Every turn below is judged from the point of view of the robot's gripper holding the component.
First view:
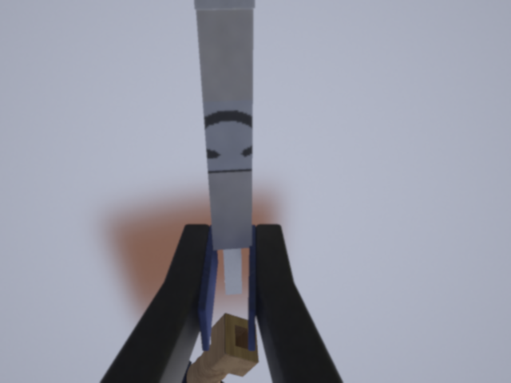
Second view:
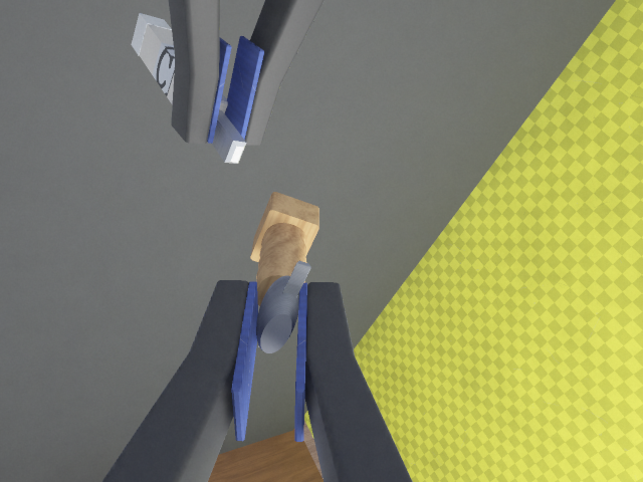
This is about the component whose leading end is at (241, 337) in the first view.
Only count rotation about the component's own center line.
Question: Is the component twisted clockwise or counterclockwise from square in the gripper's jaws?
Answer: clockwise
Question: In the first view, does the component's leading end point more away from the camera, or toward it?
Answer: toward
